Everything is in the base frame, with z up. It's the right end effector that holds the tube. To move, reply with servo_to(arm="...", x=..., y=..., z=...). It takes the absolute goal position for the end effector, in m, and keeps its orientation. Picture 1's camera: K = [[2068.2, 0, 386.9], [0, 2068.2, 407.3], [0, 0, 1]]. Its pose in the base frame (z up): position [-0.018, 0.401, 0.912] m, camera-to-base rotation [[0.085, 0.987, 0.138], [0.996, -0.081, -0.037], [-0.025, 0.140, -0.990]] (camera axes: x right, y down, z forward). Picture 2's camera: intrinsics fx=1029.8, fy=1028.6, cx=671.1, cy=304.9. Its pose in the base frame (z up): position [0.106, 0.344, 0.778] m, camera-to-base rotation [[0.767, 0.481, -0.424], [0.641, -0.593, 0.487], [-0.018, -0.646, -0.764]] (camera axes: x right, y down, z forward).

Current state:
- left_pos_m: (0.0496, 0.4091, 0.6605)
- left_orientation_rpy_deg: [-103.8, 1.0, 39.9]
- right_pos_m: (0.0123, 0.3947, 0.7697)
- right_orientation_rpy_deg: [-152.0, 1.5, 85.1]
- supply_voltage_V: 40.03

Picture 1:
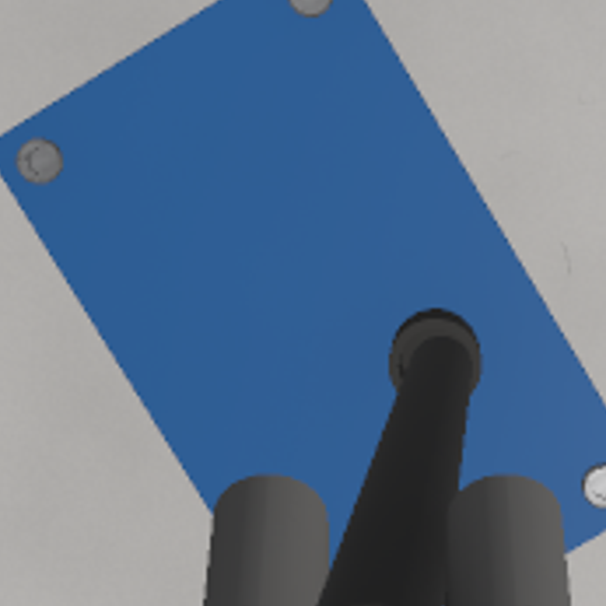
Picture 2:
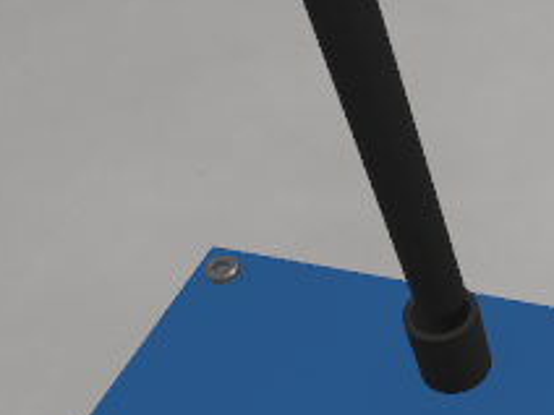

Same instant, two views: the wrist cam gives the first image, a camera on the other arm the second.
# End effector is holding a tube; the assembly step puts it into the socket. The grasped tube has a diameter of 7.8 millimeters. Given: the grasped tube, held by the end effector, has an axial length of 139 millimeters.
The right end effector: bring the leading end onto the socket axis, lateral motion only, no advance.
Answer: servo_to(arm="right", x=0.0123, y=0.3940, z=0.7697)
